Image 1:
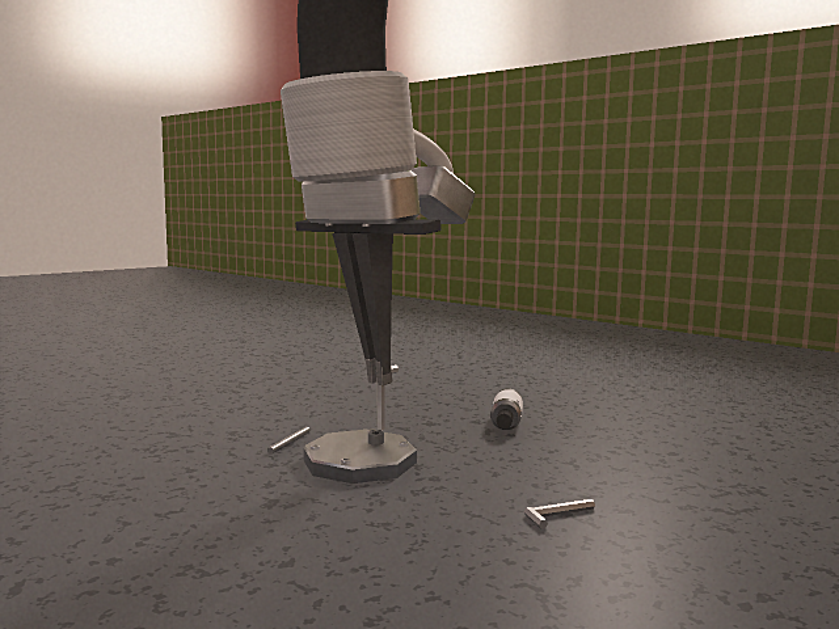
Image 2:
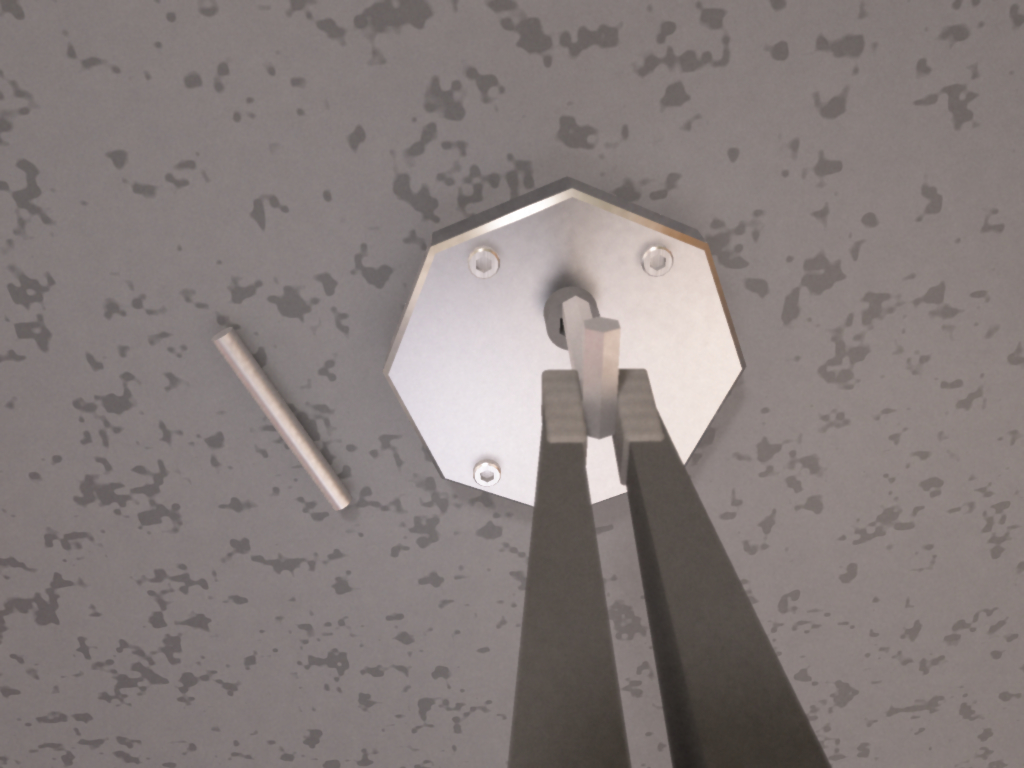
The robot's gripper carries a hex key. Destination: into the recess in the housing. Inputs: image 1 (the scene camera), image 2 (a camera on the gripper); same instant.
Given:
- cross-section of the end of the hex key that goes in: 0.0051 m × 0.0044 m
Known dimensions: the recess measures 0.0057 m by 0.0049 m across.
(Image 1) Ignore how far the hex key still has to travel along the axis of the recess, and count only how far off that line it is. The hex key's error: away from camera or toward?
Away from the camera.
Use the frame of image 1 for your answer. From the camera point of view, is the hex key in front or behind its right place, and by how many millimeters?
Behind, 2.4 mm
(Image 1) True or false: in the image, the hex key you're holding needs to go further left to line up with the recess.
True
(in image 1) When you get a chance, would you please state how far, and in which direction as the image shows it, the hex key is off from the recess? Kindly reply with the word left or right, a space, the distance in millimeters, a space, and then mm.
right 2.8 mm
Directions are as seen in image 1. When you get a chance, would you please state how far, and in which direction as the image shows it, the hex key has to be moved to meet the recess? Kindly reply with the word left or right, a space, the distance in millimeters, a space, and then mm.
left 2.8 mm
